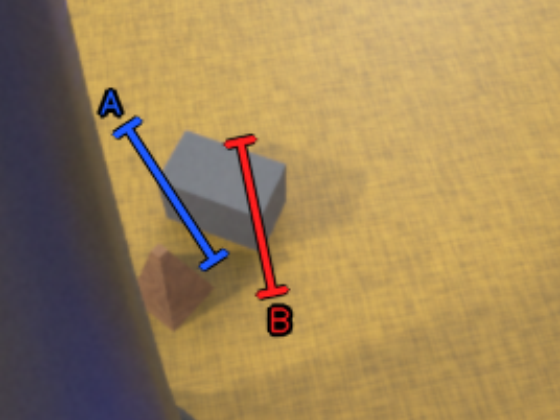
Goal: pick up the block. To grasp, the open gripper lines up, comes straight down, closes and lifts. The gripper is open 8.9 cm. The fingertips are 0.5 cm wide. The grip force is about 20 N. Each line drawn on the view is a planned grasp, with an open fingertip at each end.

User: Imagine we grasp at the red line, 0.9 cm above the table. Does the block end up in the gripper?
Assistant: Yes.
